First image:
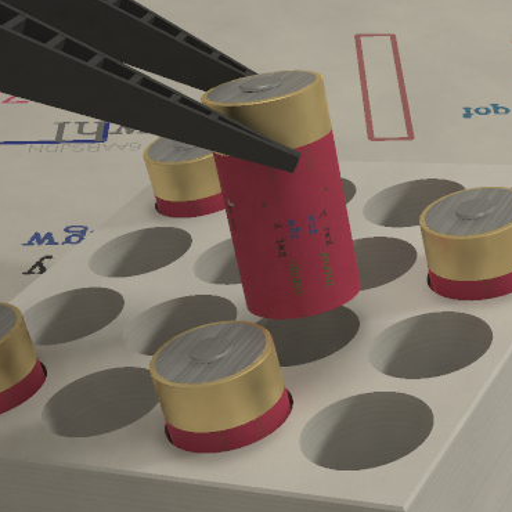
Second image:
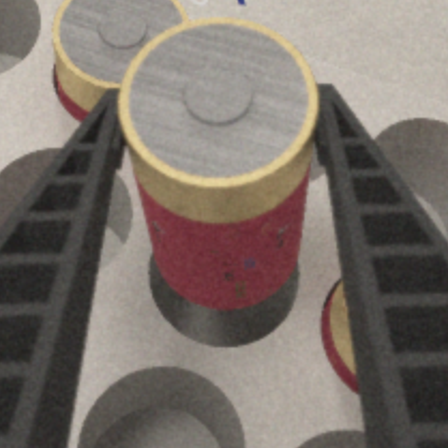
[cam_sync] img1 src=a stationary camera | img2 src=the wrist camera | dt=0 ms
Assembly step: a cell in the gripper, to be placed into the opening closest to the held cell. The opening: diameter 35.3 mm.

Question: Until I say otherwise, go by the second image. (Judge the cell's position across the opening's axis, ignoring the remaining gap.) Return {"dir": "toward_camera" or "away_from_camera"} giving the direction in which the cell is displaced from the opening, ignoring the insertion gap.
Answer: {"dir": "away_from_camera"}
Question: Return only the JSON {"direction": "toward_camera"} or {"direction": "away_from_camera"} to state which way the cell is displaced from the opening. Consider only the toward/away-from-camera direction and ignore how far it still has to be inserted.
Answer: {"direction": "away_from_camera"}
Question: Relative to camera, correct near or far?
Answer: Near
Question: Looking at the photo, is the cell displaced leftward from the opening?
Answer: Yes
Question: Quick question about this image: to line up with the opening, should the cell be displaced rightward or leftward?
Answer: It should be displaced rightward.
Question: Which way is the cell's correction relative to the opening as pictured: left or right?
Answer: Right
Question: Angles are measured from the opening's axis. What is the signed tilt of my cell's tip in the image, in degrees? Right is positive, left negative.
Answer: 6.8°
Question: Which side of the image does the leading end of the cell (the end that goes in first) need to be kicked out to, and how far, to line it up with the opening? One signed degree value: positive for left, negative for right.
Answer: 6.8°
